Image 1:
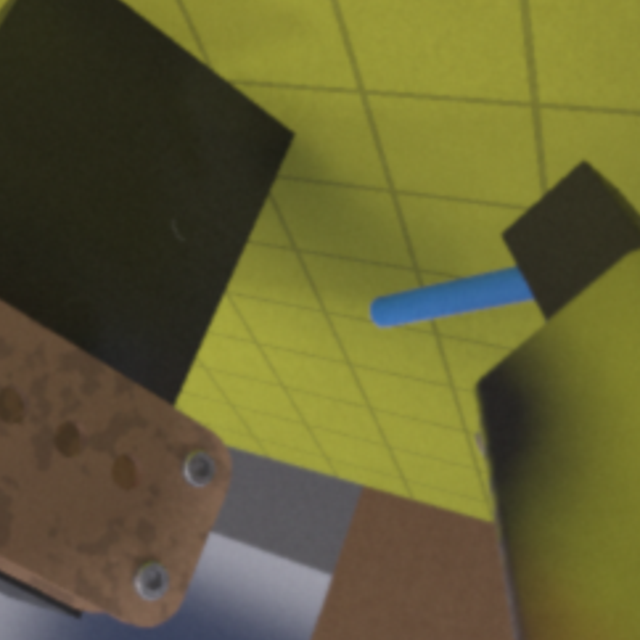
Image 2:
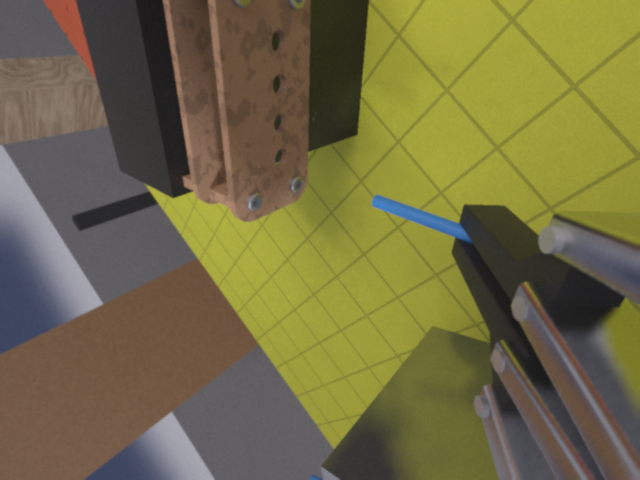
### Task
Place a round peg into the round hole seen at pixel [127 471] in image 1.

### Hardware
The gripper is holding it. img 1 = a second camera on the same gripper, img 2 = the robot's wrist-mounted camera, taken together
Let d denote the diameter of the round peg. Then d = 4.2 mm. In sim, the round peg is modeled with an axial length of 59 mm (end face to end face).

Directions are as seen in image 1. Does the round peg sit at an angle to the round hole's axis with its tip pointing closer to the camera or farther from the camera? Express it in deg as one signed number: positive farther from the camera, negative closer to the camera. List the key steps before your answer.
If it were straight, the round peg would be seen about 42° from end-on
It's seen about 42° from end-on
Its tail end leans 42 - 42 = 0°
=> 0
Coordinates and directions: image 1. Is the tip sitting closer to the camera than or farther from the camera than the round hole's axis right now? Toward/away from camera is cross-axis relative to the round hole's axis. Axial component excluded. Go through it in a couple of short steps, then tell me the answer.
Image 1: tip at (381, 311), round hole at (127, 471)
Image 2: tip at (375, 200), round hole at (281, 157)
Let g be the gap along the axis, d the offset away from image 1's camera, and s the offset downward in image 1
s ≈ -15.8 mm
In image 1 it looks 35.0 mm out along the axis: 0.44 g + 0.89 d + 0.13 s = 35.0
In image 2 it looks 33.4 mm out along the axis: 0.74 g + 0.59 d - 0.32 s = 33.4
Solving: g = 8.4 mm, d = 37.5 mm
=> Farther
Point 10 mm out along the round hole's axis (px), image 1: (165, 471)
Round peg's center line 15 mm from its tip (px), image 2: (416, 215)
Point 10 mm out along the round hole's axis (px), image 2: (311, 167)
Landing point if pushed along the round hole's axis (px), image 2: (353, 193)
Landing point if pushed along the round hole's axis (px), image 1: (342, 320)
